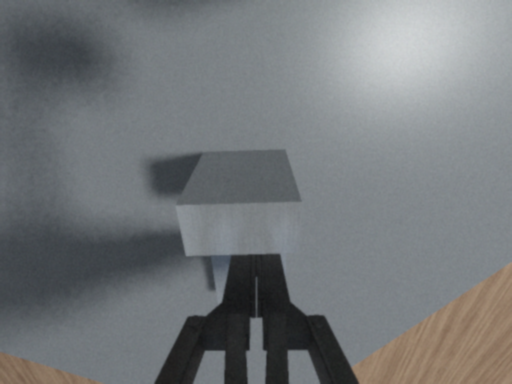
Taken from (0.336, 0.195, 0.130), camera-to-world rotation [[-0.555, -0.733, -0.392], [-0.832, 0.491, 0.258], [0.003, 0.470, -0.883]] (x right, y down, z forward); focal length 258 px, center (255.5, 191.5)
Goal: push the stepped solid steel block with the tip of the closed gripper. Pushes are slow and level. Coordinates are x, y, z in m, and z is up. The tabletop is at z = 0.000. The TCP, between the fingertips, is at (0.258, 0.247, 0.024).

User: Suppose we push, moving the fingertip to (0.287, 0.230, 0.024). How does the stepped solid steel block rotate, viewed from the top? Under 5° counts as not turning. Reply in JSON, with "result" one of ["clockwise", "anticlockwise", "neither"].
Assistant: {"result": "neither"}

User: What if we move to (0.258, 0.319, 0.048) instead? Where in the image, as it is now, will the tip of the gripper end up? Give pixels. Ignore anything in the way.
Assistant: (141, 343)
